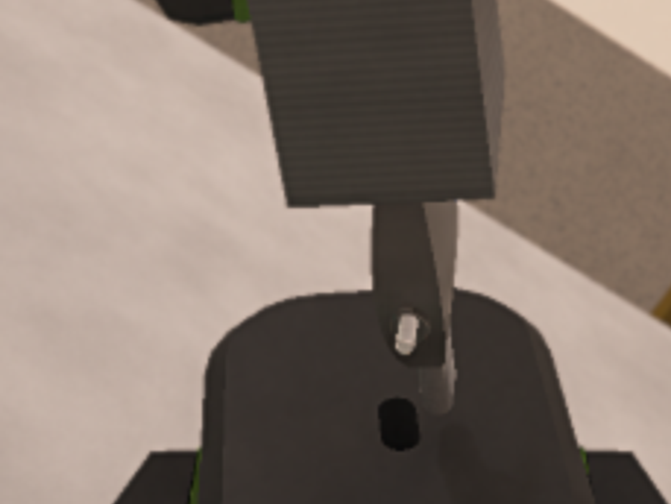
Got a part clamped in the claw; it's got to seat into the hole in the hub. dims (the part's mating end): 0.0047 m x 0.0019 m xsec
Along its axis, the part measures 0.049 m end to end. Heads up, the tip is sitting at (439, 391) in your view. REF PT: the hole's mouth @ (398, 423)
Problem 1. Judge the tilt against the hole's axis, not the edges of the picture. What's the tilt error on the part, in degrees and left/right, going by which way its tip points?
7° right
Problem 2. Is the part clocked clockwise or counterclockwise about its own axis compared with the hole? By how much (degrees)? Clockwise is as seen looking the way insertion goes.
clockwise, 11°
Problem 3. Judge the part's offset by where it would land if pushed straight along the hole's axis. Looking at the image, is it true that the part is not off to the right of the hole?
No
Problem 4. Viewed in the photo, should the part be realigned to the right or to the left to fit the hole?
Left
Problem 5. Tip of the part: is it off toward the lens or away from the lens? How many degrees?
Away from the lens, 3°
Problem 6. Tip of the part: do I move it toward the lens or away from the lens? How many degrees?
Toward the lens, 3°
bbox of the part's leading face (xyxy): [423, 367, 455, 416]
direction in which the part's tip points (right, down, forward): [0.12, 0.89, 0.44]
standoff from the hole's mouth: 2 mm
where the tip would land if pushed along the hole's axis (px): (439, 420)
